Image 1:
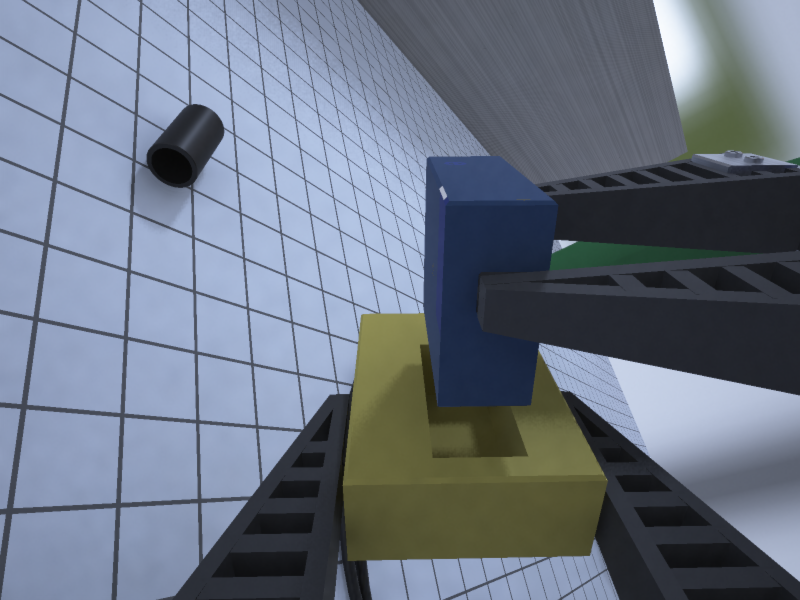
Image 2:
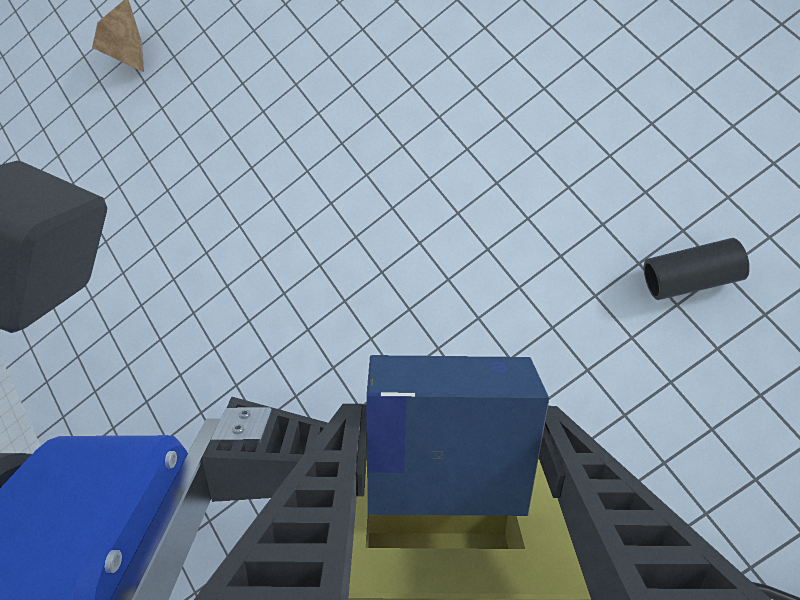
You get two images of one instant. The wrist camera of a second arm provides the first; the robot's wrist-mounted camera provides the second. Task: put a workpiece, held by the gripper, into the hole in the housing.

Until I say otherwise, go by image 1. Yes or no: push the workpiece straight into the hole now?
Yes. It's lined up and straight, so slide it straight in.
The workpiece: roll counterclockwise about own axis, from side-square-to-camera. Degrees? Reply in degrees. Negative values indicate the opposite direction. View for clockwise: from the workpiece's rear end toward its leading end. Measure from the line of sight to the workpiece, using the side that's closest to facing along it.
10
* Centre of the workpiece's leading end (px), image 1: (467,349)
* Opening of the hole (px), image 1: (465,391)
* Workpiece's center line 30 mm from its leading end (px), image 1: (477,212)
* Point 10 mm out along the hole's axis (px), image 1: (467,352)
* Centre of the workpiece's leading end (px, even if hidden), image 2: (444,491)
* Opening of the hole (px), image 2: (442,519)
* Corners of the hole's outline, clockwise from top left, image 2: (368,493), (511,495), (525,549), (365,548)
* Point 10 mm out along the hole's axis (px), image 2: (444,493)
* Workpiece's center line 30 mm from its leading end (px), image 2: (452,398)
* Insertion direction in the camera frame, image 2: [-0.02, 0.90, 0.43]
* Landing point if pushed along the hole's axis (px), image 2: (442,519)
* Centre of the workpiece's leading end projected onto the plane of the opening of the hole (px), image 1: (465,391)
